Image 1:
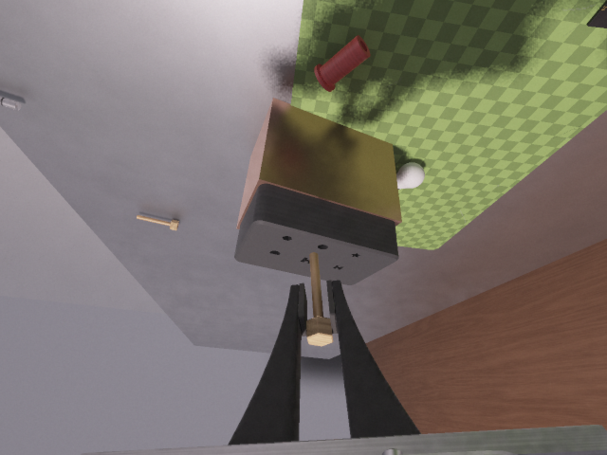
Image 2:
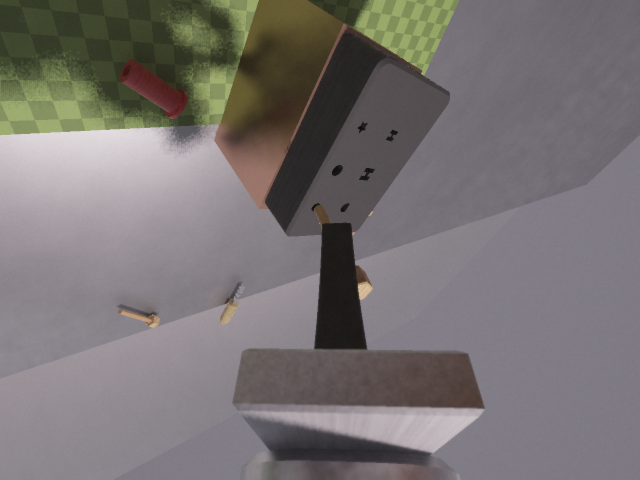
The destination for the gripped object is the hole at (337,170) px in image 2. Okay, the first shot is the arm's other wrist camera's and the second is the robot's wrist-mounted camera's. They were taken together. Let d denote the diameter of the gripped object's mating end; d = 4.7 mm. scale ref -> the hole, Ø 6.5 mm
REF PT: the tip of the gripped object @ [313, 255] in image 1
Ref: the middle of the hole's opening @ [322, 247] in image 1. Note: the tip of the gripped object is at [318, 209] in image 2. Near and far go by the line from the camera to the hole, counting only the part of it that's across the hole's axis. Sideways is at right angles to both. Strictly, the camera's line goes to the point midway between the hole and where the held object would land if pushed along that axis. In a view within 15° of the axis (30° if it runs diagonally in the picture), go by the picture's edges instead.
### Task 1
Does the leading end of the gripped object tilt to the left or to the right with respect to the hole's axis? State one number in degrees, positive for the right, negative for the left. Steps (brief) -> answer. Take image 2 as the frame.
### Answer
Leading end at [318, 209]
10 mm back along its center line: [325, 223]
If it were straight, that would be at [330, 223]
The difference has a component of 3.4 px to the left
At about 2.27 px/mm, that's 3.4 / 2.27 = 1.5 mm
Its back end leans asin(1.5 / 10) = 9° that way, so its leading end points to the right
=> 9

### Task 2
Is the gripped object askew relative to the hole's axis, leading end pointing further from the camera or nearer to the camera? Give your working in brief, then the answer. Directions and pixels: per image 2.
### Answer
Leading end at [318, 209]
10 mm back along its center line: [325, 223]
If it were straight, that would be at [330, 223]
The difference has a component of 2.7 px nearer to the camera
At about 1.17 px/mm, that's 2.7 / 1.17 = 2.3 mm
Its back end leans asin(2.3 / 10) = 13° that way, so its leading end points further from the camera
=> Further
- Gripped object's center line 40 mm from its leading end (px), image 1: [319, 323]
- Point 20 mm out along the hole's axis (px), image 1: [321, 277]
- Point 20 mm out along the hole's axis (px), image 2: [361, 195]
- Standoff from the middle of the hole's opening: 14.8 mm
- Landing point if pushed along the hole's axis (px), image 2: [302, 189]
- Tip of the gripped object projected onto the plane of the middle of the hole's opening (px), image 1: [314, 231]

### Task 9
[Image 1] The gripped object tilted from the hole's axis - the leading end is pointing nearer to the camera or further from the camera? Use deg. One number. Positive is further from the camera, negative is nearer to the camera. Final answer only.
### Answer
15

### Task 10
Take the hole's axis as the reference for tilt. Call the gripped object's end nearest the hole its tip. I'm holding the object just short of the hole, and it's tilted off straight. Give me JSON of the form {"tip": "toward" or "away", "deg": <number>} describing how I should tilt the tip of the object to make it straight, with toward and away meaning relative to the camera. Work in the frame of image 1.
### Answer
{"tip": "toward", "deg": 15}
